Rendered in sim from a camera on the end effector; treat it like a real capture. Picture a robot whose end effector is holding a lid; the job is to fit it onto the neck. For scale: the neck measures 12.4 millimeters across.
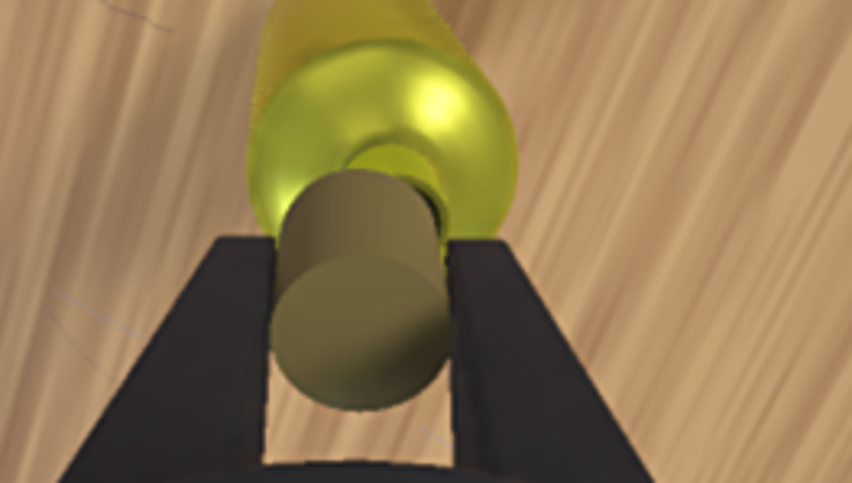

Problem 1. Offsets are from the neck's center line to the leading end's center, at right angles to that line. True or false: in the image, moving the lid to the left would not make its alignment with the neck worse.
False
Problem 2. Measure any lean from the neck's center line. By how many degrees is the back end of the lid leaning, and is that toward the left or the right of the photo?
3.4°, toward the left.
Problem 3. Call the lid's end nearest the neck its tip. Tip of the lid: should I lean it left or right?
Left.
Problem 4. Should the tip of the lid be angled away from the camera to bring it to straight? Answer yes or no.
yes
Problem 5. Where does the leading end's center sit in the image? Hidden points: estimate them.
(357, 240)
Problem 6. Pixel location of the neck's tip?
(397, 225)
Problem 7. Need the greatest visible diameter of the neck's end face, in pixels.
107
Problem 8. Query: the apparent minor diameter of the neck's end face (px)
100
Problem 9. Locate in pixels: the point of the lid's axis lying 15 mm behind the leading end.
(360, 306)
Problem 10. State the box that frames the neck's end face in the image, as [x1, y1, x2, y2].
[344, 174, 450, 275]
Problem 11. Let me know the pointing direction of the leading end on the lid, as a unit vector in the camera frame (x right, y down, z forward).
[-0.02, -0.46, 0.89]
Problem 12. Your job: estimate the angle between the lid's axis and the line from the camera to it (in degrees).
26.7
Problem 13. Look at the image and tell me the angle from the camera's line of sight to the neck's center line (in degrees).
20.6
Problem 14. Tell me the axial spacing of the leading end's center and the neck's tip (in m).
0.0024
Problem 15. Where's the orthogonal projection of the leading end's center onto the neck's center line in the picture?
(399, 233)
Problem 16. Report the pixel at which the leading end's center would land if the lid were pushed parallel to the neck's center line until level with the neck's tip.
(356, 232)
